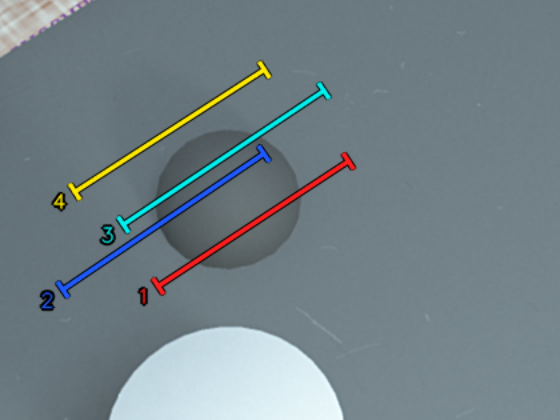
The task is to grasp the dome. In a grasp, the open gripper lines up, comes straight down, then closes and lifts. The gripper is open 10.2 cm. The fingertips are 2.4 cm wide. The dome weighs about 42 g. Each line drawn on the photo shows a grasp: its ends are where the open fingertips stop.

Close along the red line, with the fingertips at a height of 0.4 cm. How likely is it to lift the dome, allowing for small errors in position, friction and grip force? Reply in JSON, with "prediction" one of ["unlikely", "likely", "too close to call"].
{"prediction": "likely"}
